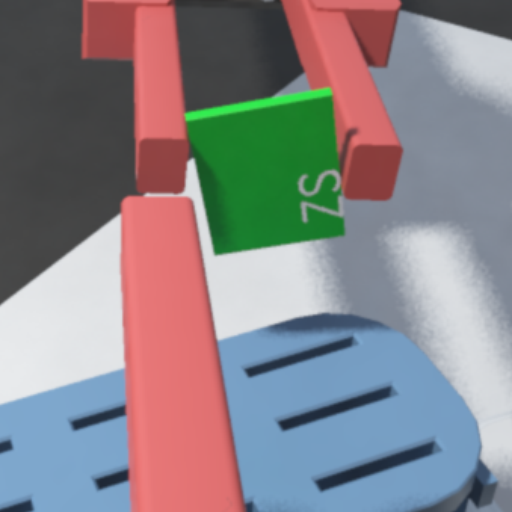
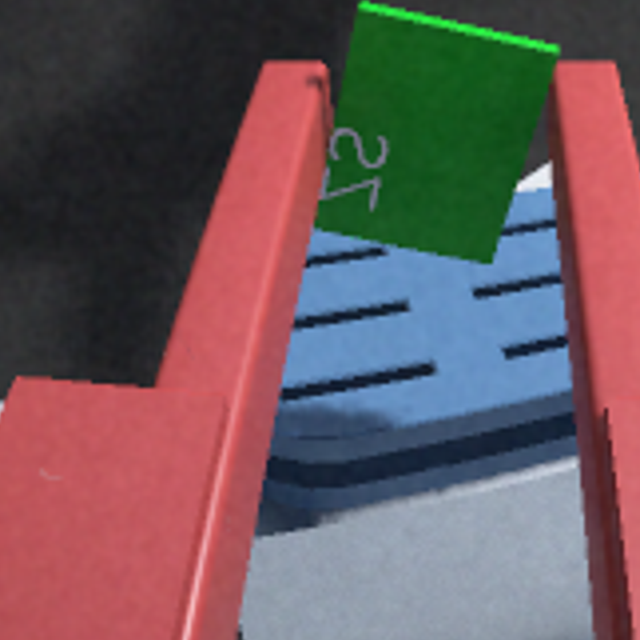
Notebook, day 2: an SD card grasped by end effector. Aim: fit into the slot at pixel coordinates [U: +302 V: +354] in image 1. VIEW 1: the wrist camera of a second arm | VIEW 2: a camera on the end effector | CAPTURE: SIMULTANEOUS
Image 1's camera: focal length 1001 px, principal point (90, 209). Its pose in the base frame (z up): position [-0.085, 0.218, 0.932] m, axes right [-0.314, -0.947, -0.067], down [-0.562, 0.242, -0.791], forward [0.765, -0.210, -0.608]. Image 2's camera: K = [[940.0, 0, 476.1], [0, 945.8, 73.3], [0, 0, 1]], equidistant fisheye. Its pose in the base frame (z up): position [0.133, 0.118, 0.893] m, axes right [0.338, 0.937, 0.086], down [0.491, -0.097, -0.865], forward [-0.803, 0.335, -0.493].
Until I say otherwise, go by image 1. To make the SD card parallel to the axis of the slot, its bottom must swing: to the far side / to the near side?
Near side
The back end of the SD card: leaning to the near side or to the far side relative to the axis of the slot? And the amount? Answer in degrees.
5 deg to the near side
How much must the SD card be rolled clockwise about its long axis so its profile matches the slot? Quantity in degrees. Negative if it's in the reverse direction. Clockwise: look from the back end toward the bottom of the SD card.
-20
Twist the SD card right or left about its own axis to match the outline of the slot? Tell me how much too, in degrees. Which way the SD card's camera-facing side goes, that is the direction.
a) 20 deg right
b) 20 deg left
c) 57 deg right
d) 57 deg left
a
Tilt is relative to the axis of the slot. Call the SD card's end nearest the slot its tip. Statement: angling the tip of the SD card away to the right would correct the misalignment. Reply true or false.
false
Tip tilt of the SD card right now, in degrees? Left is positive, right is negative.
-8°
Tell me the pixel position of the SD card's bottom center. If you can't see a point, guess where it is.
(278, 242)
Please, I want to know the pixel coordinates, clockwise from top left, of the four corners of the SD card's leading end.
(213, 249), (343, 228), (345, 236), (214, 256)
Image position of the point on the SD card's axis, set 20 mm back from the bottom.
(266, 159)
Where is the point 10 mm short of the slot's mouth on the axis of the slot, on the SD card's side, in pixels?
(305, 318)
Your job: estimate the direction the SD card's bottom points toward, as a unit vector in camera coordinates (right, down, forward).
[0.23, 0.74, 0.64]
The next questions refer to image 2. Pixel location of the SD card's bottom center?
(402, 244)
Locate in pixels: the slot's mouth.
(356, 380)
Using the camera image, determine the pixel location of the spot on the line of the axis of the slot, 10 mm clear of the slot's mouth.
(357, 334)
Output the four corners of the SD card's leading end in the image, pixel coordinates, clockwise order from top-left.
(315, 220), (490, 256), (490, 266), (313, 230)
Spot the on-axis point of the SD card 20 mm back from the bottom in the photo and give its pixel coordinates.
(436, 114)
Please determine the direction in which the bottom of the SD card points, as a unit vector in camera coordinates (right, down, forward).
[-0.24, 0.87, 0.43]
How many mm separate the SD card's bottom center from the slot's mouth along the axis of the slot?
29 mm
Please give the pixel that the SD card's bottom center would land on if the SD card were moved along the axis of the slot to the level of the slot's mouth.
(396, 387)
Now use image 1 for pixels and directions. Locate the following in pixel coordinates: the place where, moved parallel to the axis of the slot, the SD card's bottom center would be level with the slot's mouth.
(271, 352)
